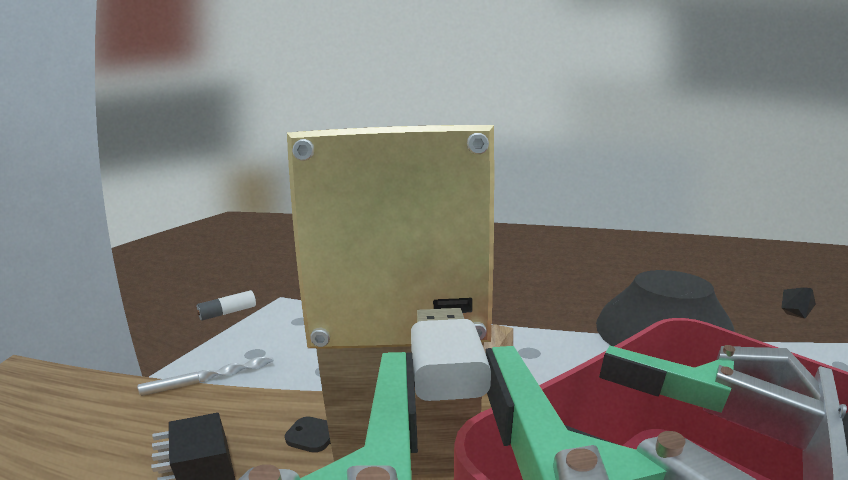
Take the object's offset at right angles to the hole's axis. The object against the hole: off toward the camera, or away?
toward the camera
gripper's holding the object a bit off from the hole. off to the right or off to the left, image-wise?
to the left
